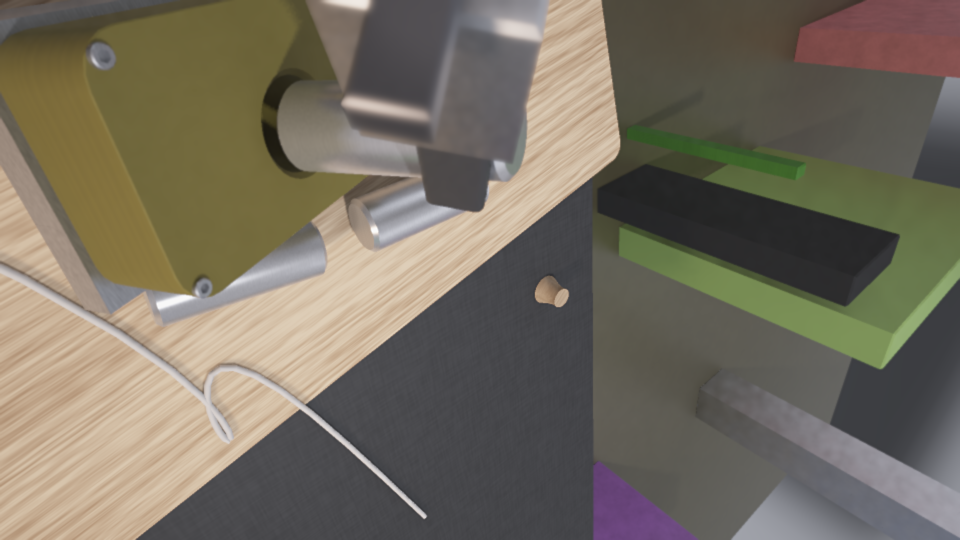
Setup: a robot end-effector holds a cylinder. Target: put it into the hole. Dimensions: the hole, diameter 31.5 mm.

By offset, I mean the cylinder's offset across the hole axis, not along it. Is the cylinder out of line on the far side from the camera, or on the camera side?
On the camera side, 4.0 mm.
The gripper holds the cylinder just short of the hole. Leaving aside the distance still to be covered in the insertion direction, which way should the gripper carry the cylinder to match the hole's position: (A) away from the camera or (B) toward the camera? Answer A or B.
A
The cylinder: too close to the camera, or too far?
Too close
